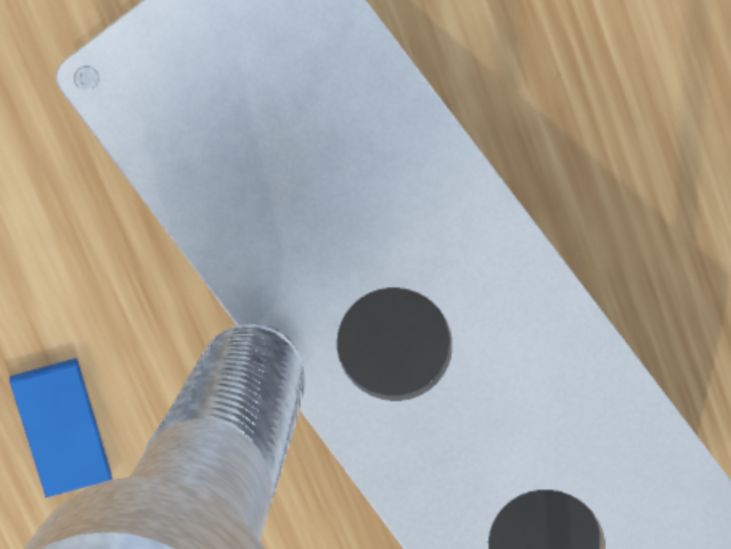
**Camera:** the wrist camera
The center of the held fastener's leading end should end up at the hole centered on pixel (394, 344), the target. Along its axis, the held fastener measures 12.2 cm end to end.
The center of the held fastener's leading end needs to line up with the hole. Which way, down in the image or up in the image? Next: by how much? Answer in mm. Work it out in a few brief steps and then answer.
Tip at (253, 374), hole at (394, 344)
Gap along the axis ≈ 6.6 mm
Pushed straight in, it lands at (253, 366)
Its miss has a component of 24.5 px down in the image
Scale that way ≈ 5.28 px/mm
Offset = 24.5 / 5.28 = 4.6 mm
=> up, 4.6 mm
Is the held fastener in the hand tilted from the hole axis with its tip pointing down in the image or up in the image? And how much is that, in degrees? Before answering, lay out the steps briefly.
Tip at (253, 374)
50 mm back along its center line: (215, 460)
If it were straight, that would be at (251, 451)
The difference has a component of 10.7 px down in the image
At about 6.63 px/mm, that's 10.7 / 6.63 = 1.6 mm
Its tail end leans asin(1.6 / 50) = 2° that way, so its tip points up in the image
=> up, 2 degrees
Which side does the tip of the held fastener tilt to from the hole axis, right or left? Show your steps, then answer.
Tip at (253, 374)
50 mm back along its center line: (215, 460)
If it were straight, that would be at (251, 451)
The difference has a component of 36.5 px left
At about 6.71 px/mm, that's 36.5 / 6.71 = 5.4 mm
Its tail end leans asin(5.4 / 50) = 6° that way, so its tip points right
=> right
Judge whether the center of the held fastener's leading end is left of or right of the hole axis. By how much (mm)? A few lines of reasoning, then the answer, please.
Tip at (253, 374), hole at (394, 344)
Gap along the axis ≈ 6.6 mm
Pushed straight in, it lands at (253, 366)
Its miss has a component of 141.0 px left
Scale that way ≈ 5.36 px/mm
Offset = 141.0 / 5.36 = 26.3 mm
=> left, 26.3 mm
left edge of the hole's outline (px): (336, 343)
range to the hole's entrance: 27.3 cm
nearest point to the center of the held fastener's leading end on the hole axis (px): (397, 351)
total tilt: 7 degrees
